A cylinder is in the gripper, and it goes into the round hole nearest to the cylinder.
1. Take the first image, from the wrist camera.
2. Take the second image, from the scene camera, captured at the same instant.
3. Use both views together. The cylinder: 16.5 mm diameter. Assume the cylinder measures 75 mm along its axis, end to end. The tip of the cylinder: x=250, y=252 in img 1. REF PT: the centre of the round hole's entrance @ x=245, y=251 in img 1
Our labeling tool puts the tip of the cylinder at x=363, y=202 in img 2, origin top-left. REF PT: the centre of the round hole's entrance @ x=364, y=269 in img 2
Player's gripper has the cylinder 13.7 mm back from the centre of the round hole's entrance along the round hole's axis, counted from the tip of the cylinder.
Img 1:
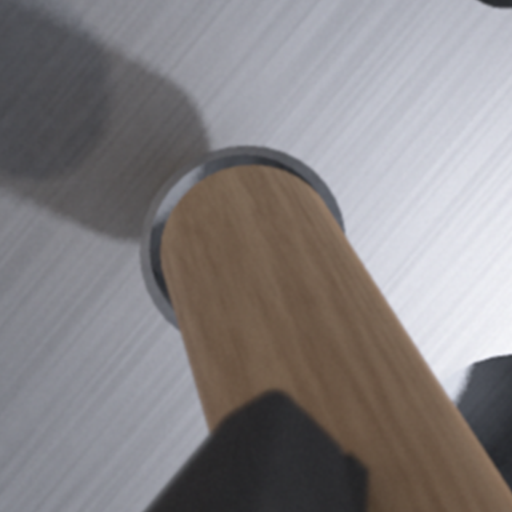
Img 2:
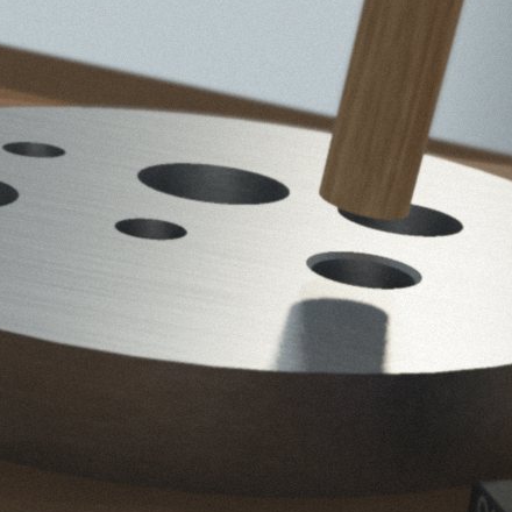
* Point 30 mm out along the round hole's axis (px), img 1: x=327, y=350
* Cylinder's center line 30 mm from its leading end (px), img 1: x=314, y=393
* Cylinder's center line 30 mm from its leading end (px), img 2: x=404, y=37
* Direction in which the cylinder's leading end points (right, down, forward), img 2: [-0.24, 0.90, 0.36]
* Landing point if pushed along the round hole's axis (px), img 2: x=353, y=275
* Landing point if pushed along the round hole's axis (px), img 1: x=219, y=215
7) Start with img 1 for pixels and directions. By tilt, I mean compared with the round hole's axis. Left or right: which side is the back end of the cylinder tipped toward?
Left
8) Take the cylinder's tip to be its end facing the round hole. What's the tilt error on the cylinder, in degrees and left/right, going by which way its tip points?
5° right
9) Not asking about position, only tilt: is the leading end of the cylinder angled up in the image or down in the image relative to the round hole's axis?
Up
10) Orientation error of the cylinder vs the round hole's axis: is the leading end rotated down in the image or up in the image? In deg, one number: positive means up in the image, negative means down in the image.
4
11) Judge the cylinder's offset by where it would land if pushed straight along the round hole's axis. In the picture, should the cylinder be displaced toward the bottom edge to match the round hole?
Yes
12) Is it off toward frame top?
Yes
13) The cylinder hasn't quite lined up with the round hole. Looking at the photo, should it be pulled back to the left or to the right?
It should be pulled back to the right.
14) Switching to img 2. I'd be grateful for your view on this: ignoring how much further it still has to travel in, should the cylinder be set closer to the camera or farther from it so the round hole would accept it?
farther
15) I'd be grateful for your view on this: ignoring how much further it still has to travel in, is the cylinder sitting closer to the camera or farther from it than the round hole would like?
closer
